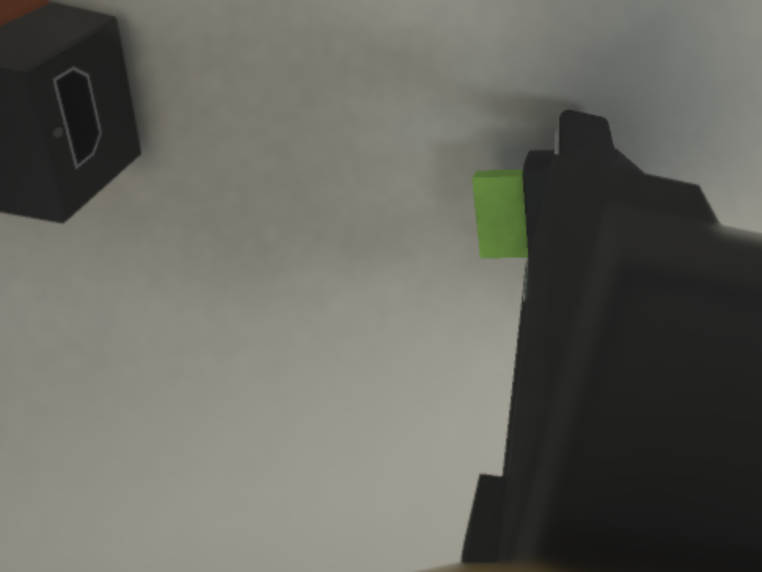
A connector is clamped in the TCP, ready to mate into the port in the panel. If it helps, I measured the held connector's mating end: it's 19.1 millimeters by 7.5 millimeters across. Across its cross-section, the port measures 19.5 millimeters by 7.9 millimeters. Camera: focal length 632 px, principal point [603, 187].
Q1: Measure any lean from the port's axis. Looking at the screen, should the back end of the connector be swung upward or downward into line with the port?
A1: downward
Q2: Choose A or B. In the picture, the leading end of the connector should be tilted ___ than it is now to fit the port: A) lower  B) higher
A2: B
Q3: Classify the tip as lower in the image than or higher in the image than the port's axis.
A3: Lower
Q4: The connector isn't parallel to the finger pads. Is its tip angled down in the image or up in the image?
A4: Down
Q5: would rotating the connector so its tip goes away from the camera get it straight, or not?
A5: no
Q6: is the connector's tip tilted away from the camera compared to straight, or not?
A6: yes
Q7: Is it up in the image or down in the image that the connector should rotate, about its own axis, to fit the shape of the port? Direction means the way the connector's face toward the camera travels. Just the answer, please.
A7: Down
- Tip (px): [478, 212]
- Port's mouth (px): [80, 115]
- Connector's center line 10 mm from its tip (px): [524, 211]
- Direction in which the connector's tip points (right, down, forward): [-1.00, 0.02, 0.01]
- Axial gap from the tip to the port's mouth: 81 mm
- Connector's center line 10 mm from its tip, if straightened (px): [523, 221]
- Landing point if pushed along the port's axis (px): [78, 131]
